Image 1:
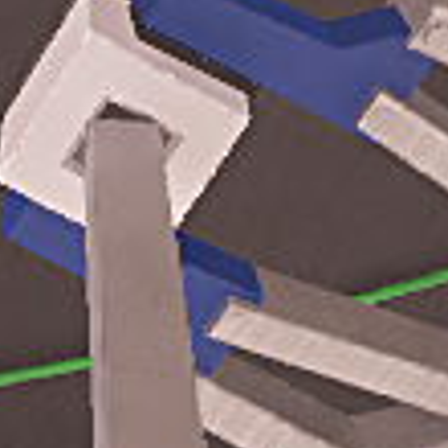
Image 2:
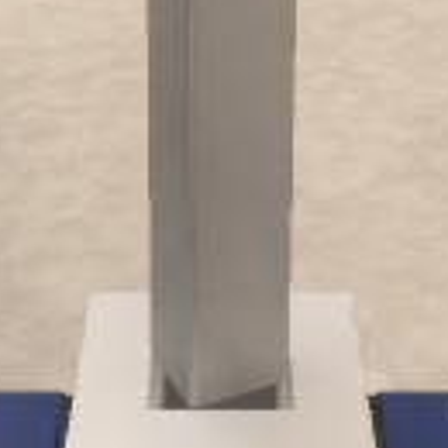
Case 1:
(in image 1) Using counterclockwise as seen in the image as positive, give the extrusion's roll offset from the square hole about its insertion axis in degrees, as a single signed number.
25.2
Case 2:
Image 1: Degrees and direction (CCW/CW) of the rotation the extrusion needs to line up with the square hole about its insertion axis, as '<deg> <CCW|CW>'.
25.2 CW
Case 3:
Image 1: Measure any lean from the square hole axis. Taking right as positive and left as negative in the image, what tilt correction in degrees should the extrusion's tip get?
1.9°
